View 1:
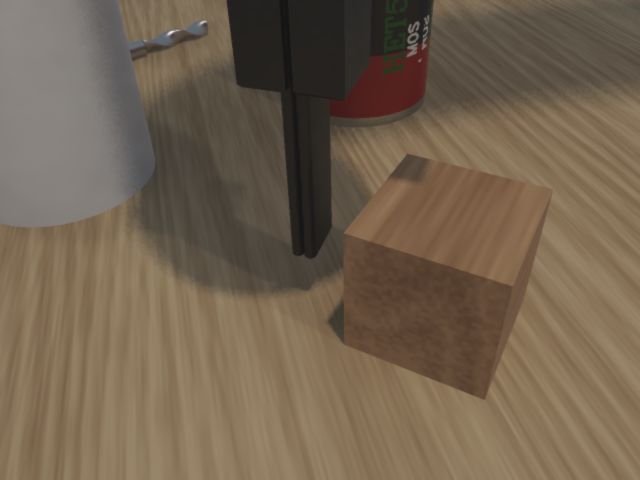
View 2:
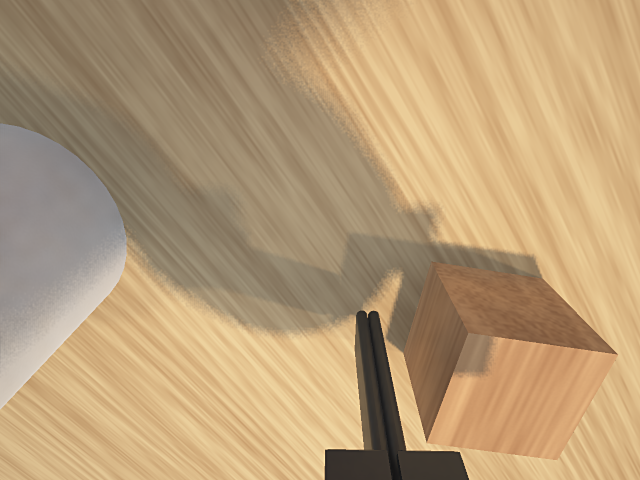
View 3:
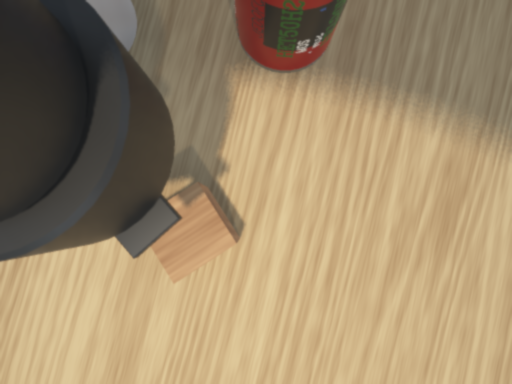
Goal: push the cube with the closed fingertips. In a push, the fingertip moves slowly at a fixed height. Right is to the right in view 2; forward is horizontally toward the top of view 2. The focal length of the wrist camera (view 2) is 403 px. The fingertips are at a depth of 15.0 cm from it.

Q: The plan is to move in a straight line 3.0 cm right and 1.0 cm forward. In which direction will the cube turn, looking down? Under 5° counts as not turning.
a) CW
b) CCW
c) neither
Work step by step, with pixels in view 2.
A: The push goes from (366, 331) to (450, 308).
In view 2, it goes mostly right.
The center of mass is at (489, 353). Projected to the push's height, it's at (485, 345).
The push's line passes above the center of mass.
Pushing right, above the center of mass, turns it clockwise.
Answer: a
